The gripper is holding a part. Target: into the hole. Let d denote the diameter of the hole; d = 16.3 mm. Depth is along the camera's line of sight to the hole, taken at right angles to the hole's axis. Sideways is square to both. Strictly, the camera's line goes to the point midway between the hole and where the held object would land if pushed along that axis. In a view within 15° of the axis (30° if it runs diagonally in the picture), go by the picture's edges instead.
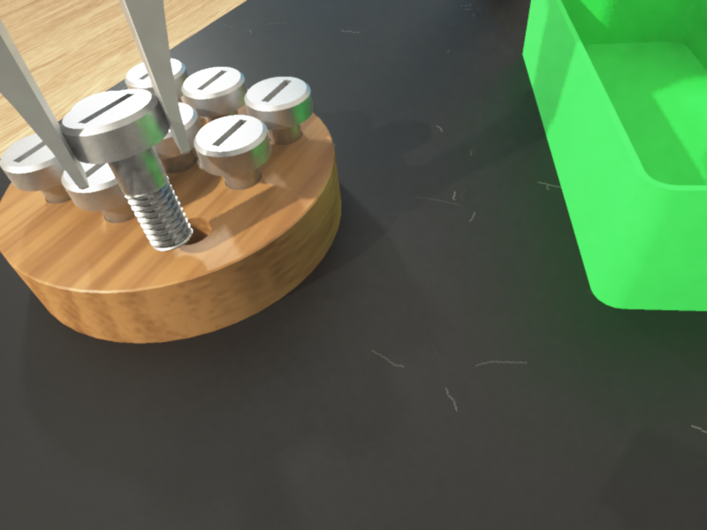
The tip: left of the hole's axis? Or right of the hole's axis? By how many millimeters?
left, 7.6 mm

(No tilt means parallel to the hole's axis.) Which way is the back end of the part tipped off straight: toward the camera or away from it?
The back end is tipped away from the camera.

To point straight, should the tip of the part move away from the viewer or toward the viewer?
away

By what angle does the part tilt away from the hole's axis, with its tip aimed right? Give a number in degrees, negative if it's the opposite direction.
1

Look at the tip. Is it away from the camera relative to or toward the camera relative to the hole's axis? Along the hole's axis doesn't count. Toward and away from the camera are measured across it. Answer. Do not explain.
toward

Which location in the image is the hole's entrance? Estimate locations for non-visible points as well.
[191, 231]

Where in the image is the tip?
[172, 238]

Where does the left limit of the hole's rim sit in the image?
[171, 238]

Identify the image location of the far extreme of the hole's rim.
[186, 219]

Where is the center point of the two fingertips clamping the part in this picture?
[134, 163]

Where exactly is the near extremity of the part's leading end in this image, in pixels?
[176, 248]

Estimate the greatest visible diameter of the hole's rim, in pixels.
42 px

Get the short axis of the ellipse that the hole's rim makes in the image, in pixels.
25 px

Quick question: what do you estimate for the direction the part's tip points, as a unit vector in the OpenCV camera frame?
[0.16, 0.75, 0.65]

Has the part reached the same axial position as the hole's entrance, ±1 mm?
no

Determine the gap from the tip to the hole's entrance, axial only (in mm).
6.3 mm

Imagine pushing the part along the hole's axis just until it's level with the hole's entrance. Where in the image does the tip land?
[178, 250]

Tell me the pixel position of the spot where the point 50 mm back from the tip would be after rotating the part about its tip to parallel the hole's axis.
[116, 119]
